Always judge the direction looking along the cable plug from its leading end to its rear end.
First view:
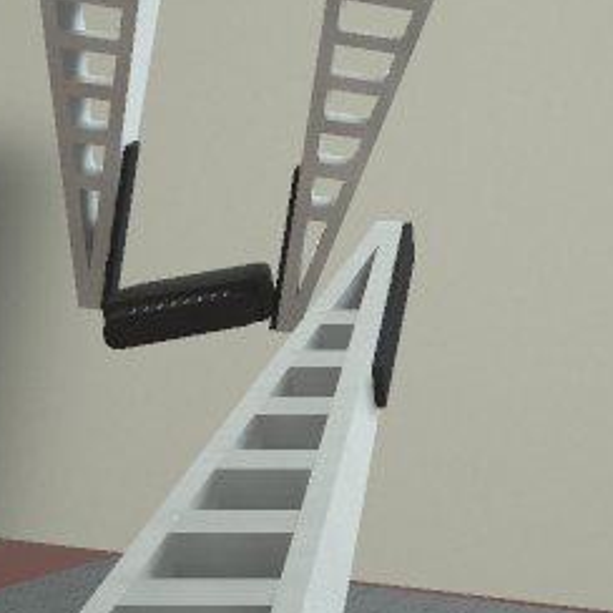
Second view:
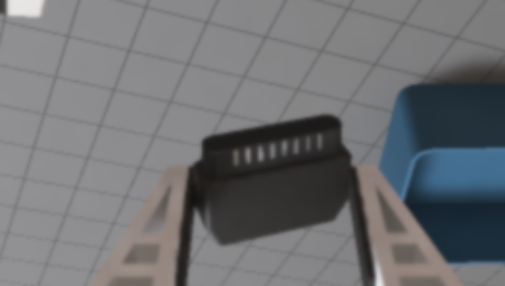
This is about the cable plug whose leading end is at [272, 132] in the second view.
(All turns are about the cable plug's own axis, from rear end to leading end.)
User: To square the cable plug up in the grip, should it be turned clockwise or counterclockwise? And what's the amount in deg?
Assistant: clockwise, 18.4°
